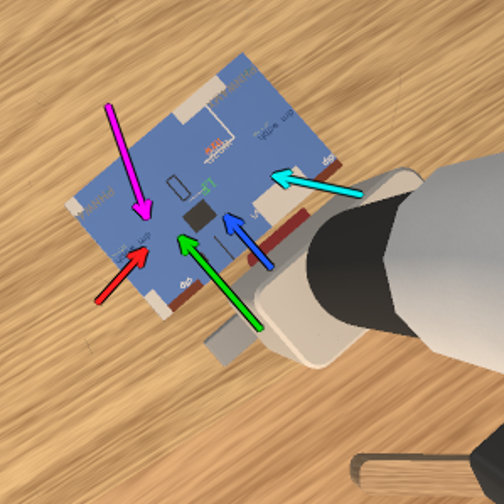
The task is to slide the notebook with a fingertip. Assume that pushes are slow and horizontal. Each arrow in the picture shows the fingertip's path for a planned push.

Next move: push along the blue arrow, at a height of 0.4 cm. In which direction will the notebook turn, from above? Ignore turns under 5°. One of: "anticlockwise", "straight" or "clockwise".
straight
